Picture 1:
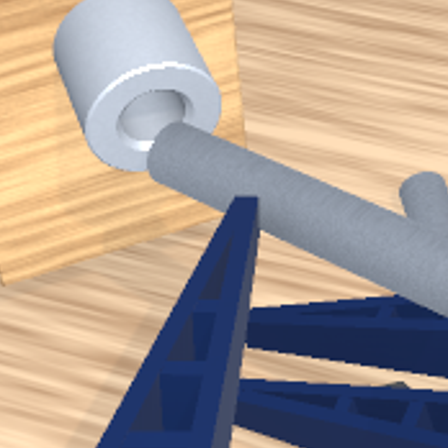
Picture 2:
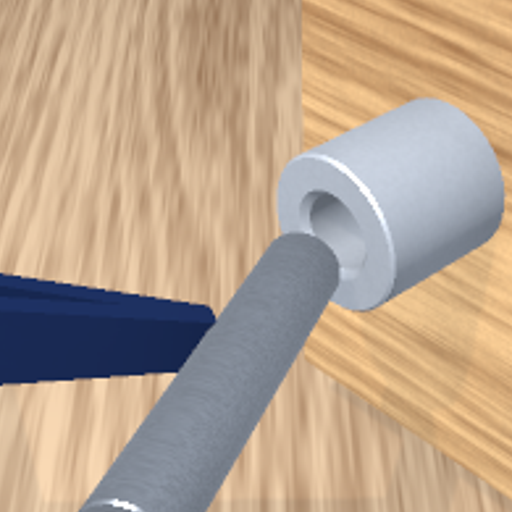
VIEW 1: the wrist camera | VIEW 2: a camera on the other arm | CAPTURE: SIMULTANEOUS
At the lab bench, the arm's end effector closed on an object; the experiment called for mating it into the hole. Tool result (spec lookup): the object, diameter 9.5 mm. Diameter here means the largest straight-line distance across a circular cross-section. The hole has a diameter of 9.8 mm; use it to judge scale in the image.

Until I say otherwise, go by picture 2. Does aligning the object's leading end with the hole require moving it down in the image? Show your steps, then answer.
Leading end at (302, 268), hole at (331, 235)
Gap along the axis ≈ 5.3 mm
Pushed straight in, it lands at (334, 251)
Its miss has a component of 14.6 px down in the image
Scale that way ≈ 8.29 px/mm
Offset = 14.6 / 8.29 = 1.8 mm
=> no
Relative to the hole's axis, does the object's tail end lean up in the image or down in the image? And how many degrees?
down, 14°
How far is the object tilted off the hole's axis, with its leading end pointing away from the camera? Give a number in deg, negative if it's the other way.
+27
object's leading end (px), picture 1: (171, 152)
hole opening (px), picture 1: (155, 120)
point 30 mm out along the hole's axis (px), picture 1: (221, 262)
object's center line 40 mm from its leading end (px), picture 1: (391, 250)
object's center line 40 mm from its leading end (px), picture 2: (178, 459)
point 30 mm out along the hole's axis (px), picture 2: (133, 342)
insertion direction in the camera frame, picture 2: [0.71, -0.46, 0.53]
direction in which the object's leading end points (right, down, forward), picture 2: [0.27, -0.55, 0.79]
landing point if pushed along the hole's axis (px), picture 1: (160, 129)
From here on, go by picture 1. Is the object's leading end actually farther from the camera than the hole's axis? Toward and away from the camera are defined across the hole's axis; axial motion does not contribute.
yes
